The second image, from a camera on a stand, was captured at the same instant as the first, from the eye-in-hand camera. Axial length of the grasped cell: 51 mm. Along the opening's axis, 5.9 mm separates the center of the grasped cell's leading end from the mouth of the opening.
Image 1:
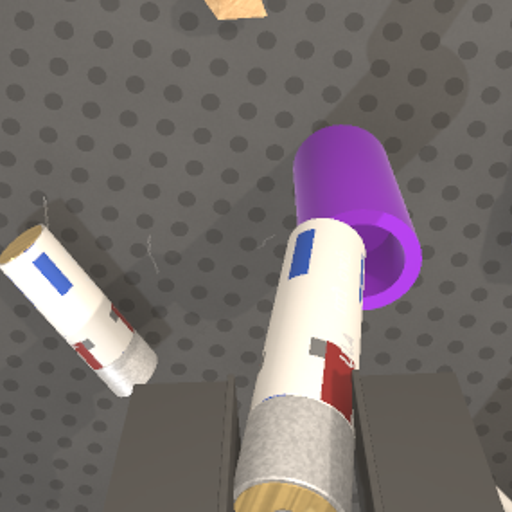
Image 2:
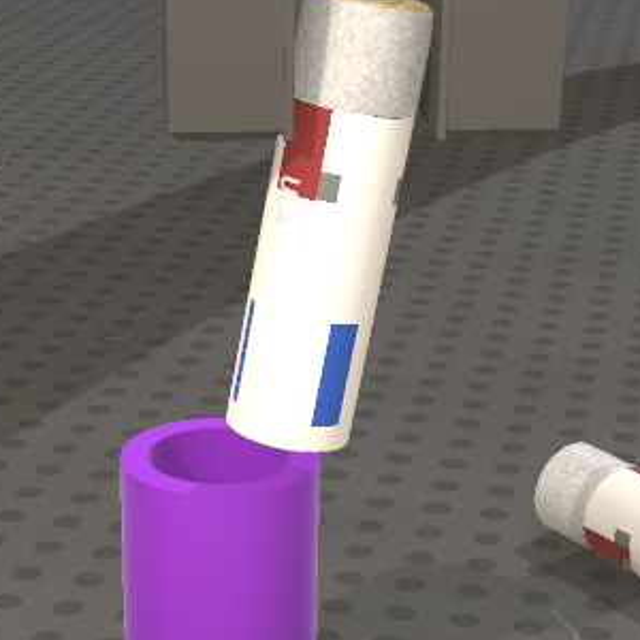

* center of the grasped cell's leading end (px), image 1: (326,249)
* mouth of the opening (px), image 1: (361,261)
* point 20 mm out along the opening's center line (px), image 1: (377,335)
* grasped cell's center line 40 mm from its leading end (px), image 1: (298,444)
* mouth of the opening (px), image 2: (220,454)
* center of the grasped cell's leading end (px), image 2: (286,431)
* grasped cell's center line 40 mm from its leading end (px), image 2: (353,88)
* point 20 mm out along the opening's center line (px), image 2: (219,295)
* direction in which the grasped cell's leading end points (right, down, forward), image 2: [-0.19, 0.92, 0.34]
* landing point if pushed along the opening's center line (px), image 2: (286,478)
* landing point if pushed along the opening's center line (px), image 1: (323,230)
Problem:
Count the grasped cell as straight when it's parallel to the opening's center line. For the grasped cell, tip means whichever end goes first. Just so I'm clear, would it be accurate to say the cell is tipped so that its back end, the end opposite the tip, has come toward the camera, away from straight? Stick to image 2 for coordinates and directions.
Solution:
No
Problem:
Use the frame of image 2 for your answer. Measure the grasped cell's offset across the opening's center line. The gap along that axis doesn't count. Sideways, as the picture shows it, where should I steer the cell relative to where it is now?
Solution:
Further left
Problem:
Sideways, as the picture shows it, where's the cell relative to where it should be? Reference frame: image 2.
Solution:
Too far right
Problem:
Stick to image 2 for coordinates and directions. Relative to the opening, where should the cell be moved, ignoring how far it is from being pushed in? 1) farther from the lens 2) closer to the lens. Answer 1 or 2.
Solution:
1
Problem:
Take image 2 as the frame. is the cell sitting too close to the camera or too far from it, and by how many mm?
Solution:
too close to the camera, 6.9 mm
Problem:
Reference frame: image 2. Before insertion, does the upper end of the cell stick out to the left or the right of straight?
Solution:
right
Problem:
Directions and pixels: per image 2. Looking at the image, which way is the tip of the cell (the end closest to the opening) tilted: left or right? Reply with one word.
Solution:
left
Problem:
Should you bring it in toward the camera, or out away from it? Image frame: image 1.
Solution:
Out away from it
